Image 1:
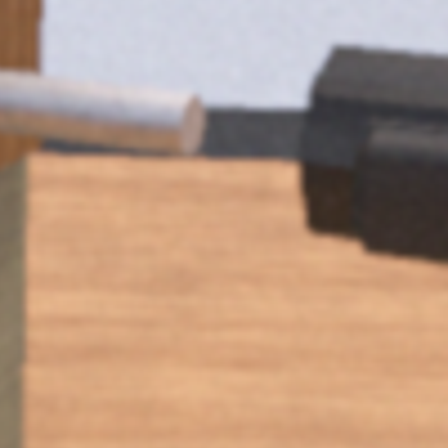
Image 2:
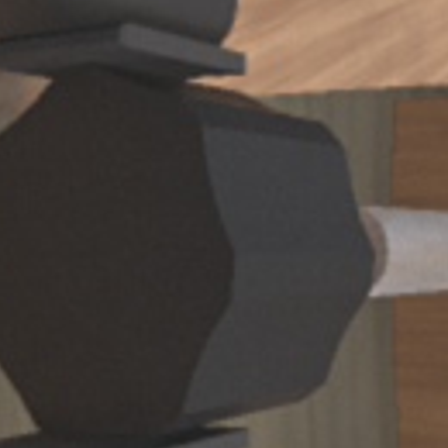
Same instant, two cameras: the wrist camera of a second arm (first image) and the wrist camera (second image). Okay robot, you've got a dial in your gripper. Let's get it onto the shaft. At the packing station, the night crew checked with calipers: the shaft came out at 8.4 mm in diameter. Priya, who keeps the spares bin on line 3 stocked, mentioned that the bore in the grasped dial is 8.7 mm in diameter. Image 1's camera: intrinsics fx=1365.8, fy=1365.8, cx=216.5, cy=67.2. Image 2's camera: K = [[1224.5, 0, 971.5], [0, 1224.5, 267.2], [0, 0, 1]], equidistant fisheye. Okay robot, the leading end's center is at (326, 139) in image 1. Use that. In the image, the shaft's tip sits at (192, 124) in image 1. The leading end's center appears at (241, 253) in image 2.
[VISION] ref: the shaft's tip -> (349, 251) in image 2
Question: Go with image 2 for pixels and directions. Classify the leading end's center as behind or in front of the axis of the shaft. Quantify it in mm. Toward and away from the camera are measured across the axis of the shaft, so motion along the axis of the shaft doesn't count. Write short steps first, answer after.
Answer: Image 2: leading end at (241, 253), shaft at (349, 251)
Image 1: leading end at (326, 139), shaft at (192, 124)
Let g be the gap along the axis, d the offset away from image 2's camera, and s the offset downward in image 2
s ≈ 0.0 mm
In image 2 it looks 8.8 mm out along the axis: 0.48 g + 0.88 d = 8.8
In image 1 it looks 17.3 mm out along the axis: 0.94 g + 0.08 d + 0.34 s = 17.3
Solving: g = 18.4 mm, d = 0.0 mm
Answer: 0.0 mm
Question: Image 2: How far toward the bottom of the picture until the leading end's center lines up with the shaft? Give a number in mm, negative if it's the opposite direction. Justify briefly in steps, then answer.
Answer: Leading end at (241, 253), shaft at (349, 251)
Gap along the axis ≈ 18.4 mm
Pushed straight on, it lands at (350, 252)
Its miss has a component of 0.4 px toward the bottom of the picture
Scale that way ≈ 11.02 px/mm
Offset = 0.4 / 11.02 = 0.0 mm
Answer: 0.0
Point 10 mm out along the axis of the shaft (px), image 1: (263, 133)
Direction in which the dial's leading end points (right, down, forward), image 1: [-0.93, -0.10, 0.34]
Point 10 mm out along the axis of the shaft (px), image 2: (294, 252)
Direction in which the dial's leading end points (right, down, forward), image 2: [-0.01, -0.02, 1.00]
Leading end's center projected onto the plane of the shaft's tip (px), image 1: (192, 123)
